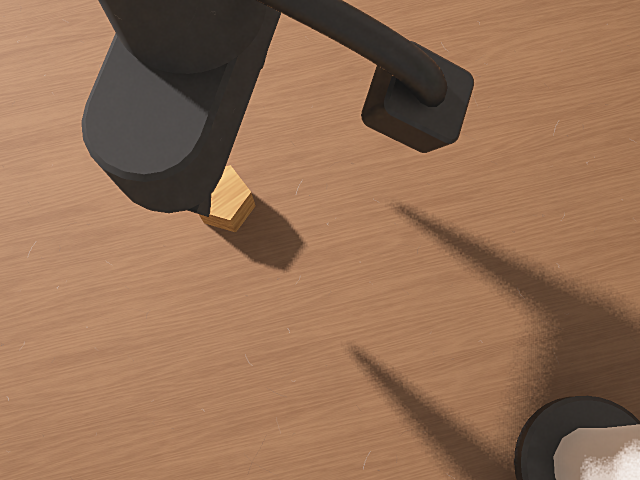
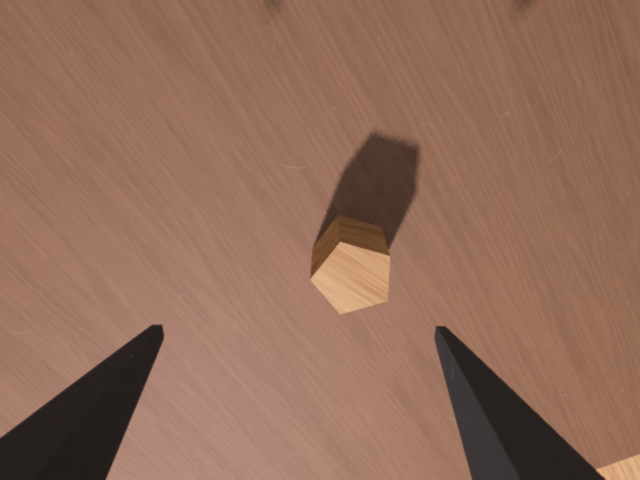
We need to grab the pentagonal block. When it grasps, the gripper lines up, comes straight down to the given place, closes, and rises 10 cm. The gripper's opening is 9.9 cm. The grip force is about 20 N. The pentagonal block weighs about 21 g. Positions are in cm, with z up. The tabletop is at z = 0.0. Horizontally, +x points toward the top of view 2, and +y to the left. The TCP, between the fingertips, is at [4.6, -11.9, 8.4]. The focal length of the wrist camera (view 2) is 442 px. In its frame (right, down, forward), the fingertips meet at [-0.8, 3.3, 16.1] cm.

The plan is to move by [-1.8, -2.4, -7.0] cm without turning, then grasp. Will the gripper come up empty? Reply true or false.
false

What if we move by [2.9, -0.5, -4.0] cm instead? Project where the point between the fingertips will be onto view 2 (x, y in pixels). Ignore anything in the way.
[314, 216]

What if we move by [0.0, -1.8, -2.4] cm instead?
[344, 296]

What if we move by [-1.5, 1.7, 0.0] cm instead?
[255, 364]

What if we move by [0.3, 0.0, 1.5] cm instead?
[295, 350]

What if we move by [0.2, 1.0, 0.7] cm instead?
[267, 337]

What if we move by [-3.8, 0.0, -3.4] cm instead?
[305, 355]

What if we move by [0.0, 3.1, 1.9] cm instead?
[200, 364]

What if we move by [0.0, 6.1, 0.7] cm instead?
[123, 341]
